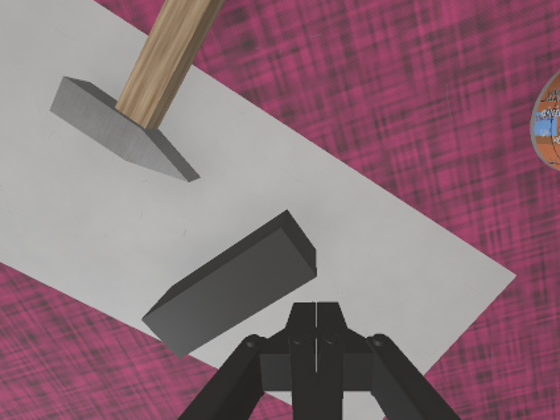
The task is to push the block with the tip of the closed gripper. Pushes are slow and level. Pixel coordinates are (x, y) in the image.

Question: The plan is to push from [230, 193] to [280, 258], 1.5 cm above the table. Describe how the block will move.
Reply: It slides, and turns clockwise by about 30° (seen from above).
